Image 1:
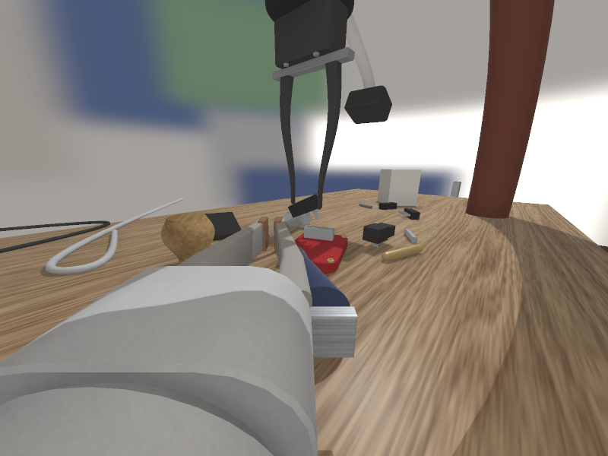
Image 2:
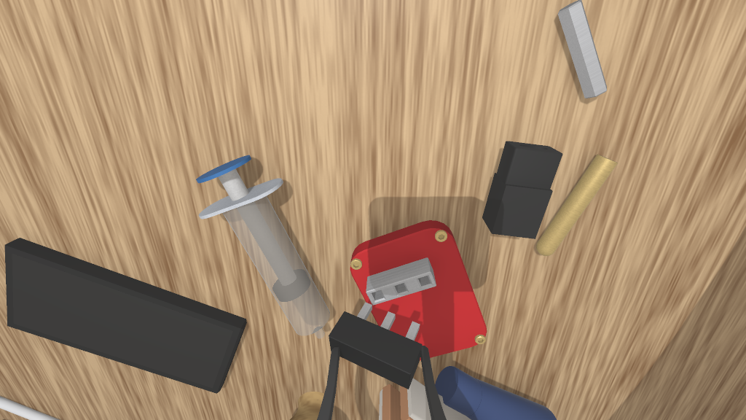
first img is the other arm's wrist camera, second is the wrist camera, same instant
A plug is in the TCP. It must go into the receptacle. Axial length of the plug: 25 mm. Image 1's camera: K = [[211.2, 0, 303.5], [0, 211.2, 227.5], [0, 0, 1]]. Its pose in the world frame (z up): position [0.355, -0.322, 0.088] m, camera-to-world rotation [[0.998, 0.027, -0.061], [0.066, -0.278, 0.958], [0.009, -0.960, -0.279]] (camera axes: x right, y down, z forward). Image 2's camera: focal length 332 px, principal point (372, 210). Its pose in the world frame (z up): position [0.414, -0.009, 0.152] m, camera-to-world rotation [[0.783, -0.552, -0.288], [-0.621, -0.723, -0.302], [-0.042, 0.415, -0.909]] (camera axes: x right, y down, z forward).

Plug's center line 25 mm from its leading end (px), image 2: (367, 362)
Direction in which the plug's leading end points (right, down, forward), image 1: [0.43, 0.89, 0.14]
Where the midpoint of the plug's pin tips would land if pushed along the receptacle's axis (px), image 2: (391, 303)

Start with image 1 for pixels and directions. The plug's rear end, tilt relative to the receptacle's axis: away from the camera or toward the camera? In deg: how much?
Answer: Away, 6°

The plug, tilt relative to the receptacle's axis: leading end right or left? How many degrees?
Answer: Right, 26°

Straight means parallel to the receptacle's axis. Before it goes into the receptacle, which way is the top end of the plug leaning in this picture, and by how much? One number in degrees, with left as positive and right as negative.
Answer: 26°
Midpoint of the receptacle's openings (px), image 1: (319, 227)
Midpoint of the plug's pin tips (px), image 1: (311, 221)
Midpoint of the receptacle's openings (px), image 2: (400, 289)
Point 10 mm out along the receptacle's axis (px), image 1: (319, 218)

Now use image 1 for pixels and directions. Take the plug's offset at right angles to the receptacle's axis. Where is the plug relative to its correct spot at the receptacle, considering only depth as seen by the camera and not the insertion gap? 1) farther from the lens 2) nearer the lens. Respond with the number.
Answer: 2
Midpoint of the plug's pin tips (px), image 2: (391, 315)
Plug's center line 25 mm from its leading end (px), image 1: (301, 200)
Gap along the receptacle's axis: 8 mm
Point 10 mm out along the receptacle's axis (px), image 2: (401, 303)
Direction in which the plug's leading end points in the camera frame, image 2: [0.43, -0.55, 0.71]
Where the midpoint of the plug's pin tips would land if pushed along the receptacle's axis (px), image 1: (311, 228)

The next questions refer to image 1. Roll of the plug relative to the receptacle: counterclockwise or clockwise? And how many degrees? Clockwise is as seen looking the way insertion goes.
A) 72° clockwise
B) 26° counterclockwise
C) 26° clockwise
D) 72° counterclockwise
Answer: C
